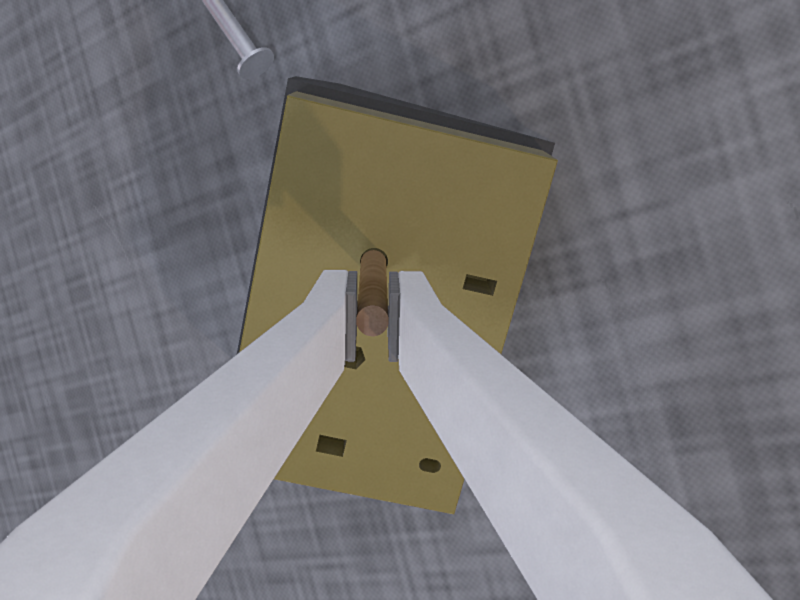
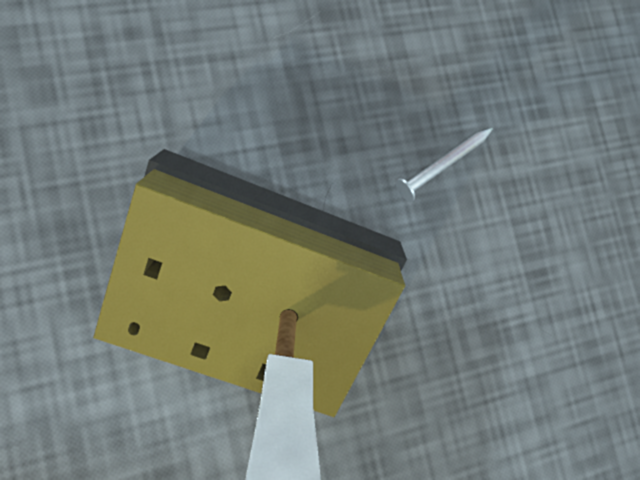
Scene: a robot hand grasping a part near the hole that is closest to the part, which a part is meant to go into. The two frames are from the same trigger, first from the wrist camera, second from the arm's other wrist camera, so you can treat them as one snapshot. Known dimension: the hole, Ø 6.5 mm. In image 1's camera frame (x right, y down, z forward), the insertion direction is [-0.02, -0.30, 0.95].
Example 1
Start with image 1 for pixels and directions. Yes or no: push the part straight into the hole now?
Yes. It's lined up and straight, so push it straight in.
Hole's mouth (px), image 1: (374, 261)
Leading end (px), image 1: (373, 262)
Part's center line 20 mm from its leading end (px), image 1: (373, 286)
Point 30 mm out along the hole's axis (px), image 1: (372, 300)
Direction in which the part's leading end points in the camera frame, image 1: [-0.03, -0.29, 0.96]
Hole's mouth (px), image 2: (289, 317)
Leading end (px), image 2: (288, 317)
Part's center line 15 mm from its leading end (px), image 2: (285, 342)
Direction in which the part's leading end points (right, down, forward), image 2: [0.00, -0.39, 0.92]
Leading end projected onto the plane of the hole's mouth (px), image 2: (288, 316)
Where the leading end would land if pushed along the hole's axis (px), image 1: (373, 262)
